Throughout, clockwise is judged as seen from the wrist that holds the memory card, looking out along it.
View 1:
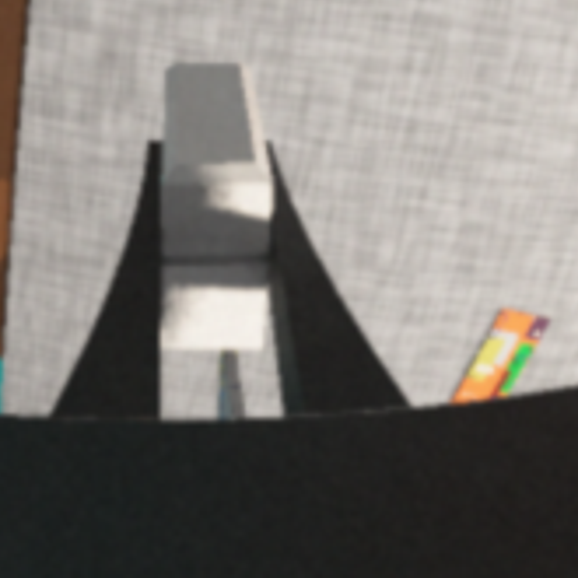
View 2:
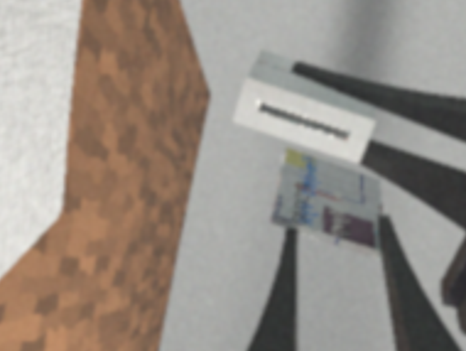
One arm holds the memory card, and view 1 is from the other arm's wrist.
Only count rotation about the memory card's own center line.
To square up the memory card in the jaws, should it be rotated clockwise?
No
